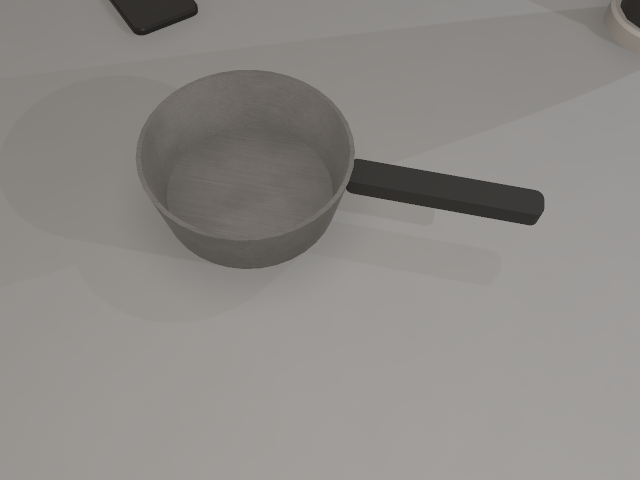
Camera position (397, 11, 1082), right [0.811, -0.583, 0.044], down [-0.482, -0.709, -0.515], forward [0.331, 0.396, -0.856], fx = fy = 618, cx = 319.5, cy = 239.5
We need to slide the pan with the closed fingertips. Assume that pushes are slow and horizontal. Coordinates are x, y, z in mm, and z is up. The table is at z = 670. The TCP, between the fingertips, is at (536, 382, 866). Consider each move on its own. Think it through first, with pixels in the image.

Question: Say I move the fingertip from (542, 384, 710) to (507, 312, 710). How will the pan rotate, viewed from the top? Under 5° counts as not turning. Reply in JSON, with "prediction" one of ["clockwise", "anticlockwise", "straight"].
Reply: Center of mass: (260, 179)
Path: (180, 68) to (185, 142)
Looking along the push, its line passes 54 mm right of the center of mass.
Pushing on the right turns it counterclockwise.
Answer: {"prediction": "anticlockwise"}

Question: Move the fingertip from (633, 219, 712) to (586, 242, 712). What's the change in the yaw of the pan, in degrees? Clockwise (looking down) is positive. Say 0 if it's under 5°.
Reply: Center of mass: (260, 179)
Path: (389, 149) to (322, 155)
The line of the push goes through the center of mass.
That leaves almost no lever to turn it.
Answer: 0

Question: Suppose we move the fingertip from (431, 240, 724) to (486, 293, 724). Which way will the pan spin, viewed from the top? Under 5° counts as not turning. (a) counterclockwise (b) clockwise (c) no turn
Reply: Center of mass: (260, 179)
Path: (135, 249) to (171, 160)
Looking along the push, its line passes 60 mm left of the center of mass.
Pushing on the left turns it clockwise.
Answer: b

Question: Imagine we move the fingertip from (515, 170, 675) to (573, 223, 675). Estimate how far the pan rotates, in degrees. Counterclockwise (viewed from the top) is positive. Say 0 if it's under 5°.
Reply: Center of mass: (260, 179)
Path: (299, 294) to (322, 208)
Looking along the push, its line passes 51 mm right of the center of mass.
Pushing on the right turns it counterclockwise.
Answer: 29
